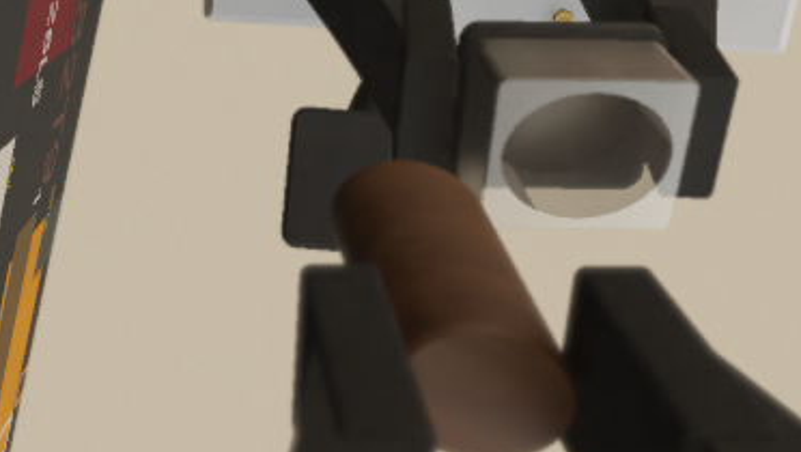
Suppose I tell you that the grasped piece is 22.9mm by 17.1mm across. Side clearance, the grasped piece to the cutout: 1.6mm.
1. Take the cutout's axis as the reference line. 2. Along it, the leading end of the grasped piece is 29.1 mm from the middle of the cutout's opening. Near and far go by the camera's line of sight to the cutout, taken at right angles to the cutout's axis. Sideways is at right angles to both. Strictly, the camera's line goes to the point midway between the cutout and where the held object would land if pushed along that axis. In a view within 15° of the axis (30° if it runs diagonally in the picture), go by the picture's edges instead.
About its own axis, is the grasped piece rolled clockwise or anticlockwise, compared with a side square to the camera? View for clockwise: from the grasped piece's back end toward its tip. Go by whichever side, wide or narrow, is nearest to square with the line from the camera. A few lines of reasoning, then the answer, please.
Across its tip, its midline runs from (375, 267) to (444, 176)
Square to the camera, that would run from (355, 246) to (464, 198)
So it's rolled about 33° anticlockwise
Answer: Anticlockwise
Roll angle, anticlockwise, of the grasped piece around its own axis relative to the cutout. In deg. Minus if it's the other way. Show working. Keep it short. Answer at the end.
Across its tip, its midline runs from (375, 267) to (444, 176)
Matched to the cutout, that would run from (403, 273) to (416, 169)
So it's rolled about 30° clockwise
Answer: -30
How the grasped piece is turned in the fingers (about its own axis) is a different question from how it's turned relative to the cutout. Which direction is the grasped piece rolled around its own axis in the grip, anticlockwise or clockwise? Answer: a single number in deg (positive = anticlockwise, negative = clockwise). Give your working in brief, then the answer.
Across its tip, its midline runs from (375, 267) to (444, 176)
Square in the fingers, that would run from (403, 273) to (416, 169)
So it's rolled about 30° clockwise
Answer: -30
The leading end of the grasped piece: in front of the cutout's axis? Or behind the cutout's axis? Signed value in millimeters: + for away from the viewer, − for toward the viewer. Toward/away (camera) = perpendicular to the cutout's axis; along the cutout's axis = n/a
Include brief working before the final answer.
Tip at (409, 222), cutout at (586, 157)
Gap along the axis ≈ 29.1 mm
Pushed straight in, it lands at (379, 139)
Its miss has a component of 114.8 px toward the viewer
Scale that way ≈ 6.01 px/mm
Offset = 114.8 / 6.01 = 19.1 mm
Answer: -19.1
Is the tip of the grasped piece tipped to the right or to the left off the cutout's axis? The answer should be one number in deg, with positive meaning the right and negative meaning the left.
-1
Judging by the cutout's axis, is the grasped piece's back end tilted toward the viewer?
No
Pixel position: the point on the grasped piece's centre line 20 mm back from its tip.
(445, 303)
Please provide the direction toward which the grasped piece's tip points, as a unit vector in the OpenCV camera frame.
[-0.10, -0.57, 0.82]
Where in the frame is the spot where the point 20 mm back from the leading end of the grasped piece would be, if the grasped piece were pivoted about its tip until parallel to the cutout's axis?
(435, 295)
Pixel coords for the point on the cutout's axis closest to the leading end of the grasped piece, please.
(645, 241)
